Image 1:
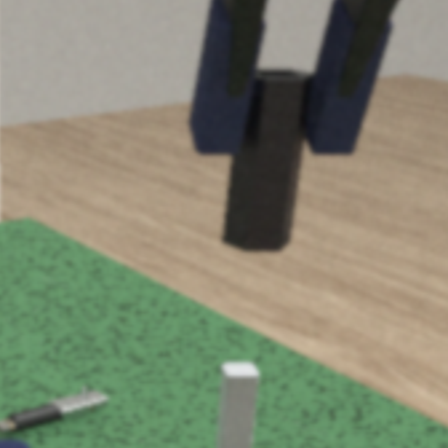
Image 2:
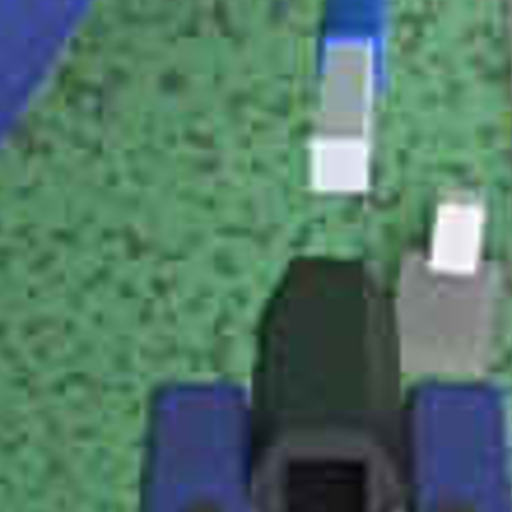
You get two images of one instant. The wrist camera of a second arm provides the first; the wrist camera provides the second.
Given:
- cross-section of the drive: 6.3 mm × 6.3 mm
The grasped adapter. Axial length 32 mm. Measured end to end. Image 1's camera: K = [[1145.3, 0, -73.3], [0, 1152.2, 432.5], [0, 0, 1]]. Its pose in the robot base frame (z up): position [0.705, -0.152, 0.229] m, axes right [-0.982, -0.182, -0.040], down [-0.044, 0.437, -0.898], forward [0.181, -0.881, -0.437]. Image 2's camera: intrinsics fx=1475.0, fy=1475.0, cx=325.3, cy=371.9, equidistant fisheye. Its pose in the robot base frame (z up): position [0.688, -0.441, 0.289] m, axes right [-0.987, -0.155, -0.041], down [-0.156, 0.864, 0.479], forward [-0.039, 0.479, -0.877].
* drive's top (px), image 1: (240, 369)
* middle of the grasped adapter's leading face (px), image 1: (255, 243)
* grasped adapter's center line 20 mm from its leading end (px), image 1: (268, 140)
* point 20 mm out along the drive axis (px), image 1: (248, 277)
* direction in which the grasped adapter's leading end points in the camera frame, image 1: [0.01, 0.90, 0.45]
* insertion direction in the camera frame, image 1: [0.04, 0.90, 0.44]
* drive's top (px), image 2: (339, 165)
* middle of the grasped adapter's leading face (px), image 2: (327, 310)
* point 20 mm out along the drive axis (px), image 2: (332, 234)
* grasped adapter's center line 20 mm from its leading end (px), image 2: (326, 416)
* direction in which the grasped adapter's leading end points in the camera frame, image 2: [0.01, -0.49, 0.87]
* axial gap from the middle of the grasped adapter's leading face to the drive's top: 28.4 mm
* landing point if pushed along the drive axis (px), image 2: (337, 201)
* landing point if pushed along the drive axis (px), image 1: (244, 377)
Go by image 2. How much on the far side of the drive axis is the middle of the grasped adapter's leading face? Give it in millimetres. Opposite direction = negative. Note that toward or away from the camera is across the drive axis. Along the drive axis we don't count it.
4.4
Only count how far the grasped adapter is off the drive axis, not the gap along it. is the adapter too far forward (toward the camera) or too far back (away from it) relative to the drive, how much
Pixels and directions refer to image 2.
too far back, 4.4 mm
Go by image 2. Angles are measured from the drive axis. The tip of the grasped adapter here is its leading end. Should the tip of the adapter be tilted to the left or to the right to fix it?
The tip should be tilted to the right.
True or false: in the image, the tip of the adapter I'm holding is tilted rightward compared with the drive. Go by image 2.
False
